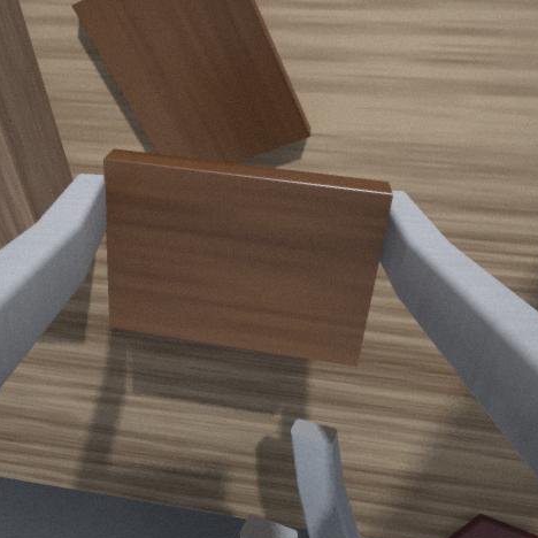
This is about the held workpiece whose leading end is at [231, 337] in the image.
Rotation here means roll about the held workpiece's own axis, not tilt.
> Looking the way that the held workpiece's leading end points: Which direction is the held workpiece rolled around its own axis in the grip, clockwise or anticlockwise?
Clockwise
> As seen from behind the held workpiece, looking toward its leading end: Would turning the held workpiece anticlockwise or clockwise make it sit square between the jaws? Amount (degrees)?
Anticlockwise, 8.9°
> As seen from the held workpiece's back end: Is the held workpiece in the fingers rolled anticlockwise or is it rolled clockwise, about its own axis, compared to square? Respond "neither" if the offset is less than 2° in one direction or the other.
Clockwise
